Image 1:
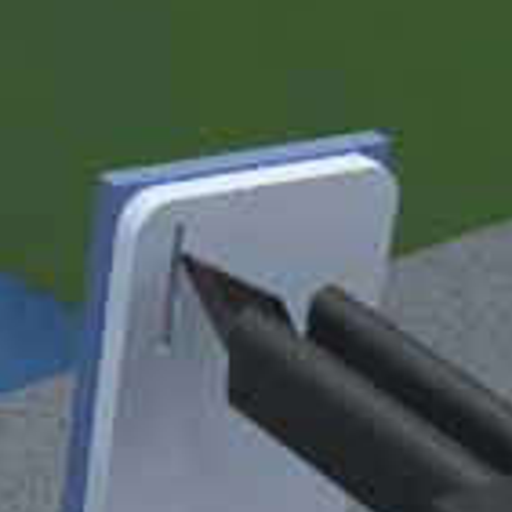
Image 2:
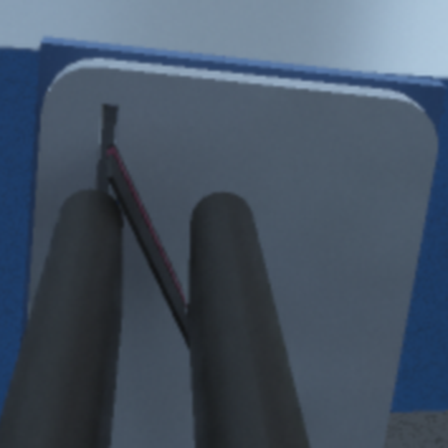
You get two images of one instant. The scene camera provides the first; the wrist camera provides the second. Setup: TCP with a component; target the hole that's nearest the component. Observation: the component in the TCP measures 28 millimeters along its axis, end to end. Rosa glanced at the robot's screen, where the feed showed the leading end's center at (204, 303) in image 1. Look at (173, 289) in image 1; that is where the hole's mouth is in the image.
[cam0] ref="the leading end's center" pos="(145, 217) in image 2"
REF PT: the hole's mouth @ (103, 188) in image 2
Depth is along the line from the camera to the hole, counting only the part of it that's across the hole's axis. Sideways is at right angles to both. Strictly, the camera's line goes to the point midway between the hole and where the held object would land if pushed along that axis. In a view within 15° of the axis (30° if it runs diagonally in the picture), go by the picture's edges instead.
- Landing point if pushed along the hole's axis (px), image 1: (200, 300)
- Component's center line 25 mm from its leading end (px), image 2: (151, 259)
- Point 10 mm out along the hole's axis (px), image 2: (99, 211)
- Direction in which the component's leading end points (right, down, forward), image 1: [-0.48, -0.35, 0.80]
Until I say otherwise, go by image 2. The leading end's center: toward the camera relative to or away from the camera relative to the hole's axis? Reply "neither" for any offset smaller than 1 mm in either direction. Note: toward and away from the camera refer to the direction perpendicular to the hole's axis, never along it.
Away
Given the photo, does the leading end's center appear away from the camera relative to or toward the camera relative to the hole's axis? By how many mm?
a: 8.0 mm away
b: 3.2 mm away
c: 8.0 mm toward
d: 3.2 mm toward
b
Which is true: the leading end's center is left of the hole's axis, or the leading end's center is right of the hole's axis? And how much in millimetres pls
Right, 6.3 mm
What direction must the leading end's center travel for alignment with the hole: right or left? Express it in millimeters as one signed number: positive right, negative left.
-6.3
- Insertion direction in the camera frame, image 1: [-0.45, -0.48, 0.75]
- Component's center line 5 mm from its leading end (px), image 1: (221, 311)
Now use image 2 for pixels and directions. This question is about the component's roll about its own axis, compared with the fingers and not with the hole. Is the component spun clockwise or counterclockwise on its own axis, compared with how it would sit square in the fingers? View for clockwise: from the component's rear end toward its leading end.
Counterclockwise
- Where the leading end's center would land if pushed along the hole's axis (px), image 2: (145, 215)
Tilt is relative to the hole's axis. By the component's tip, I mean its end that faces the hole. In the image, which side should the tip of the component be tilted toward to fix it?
Right
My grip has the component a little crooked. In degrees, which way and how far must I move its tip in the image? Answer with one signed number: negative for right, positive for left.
-2°
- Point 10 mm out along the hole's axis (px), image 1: (205, 312)
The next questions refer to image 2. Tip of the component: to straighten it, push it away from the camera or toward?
Toward
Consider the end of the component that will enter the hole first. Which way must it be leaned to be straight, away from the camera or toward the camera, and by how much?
Toward the camera, 8°
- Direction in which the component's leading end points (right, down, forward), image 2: [-0.12, -0.19, 0.97]
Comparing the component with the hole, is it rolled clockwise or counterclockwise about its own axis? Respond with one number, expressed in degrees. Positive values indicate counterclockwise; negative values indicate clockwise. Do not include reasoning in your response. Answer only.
+30
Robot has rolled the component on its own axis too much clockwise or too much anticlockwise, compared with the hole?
anticlockwise
